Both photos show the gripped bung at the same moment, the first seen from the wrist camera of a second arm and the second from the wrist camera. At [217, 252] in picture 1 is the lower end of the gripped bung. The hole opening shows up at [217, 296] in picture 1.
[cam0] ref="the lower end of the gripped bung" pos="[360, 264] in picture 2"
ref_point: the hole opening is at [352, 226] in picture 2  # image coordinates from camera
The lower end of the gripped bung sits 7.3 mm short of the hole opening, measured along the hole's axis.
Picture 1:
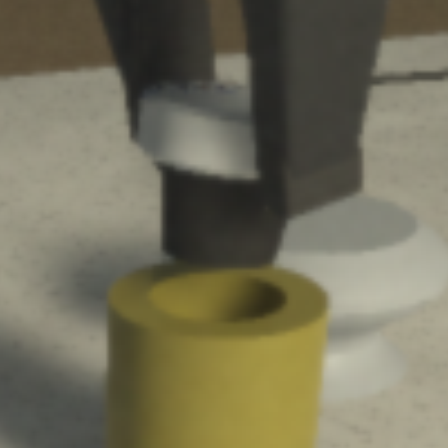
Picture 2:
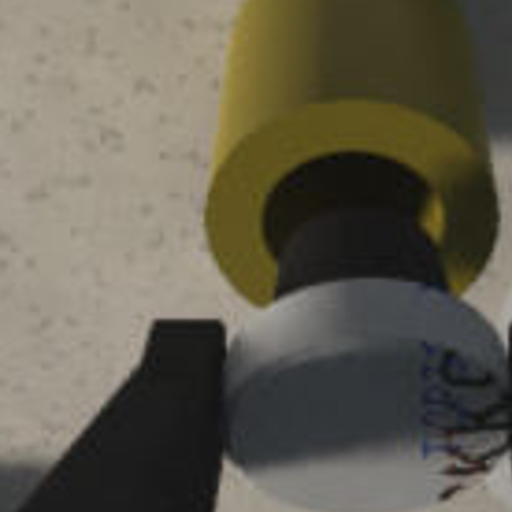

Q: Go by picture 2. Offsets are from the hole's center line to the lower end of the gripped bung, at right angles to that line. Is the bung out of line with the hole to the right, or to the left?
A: right
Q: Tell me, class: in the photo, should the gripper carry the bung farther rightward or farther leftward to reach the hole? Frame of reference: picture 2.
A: It should carry it farther leftward.
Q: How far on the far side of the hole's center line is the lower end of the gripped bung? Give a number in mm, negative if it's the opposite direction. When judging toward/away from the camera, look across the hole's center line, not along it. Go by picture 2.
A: 0
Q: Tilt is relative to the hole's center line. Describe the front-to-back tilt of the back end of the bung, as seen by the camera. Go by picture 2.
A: Leaning away from the camera
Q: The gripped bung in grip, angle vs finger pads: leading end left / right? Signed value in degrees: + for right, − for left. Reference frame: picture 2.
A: -2
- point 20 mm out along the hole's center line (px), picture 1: [224, 179]
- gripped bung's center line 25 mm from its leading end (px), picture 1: [240, 99]
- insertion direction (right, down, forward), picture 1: [0.04, 0.88, 0.48]
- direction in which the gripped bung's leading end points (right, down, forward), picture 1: [-0.06, 0.91, 0.42]
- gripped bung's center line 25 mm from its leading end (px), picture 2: [368, 438]
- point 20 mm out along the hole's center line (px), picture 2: [353, 337]
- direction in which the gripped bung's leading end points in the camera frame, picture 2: [-0.04, -0.70, 0.72]
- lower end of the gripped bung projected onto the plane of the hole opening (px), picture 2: [359, 226]
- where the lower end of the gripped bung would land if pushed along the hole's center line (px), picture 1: [215, 294]
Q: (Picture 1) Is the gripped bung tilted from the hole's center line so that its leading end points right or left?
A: left
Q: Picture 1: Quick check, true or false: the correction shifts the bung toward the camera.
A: True
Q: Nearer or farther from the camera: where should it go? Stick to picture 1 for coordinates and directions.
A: nearer
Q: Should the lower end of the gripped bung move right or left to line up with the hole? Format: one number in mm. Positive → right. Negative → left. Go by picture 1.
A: 0
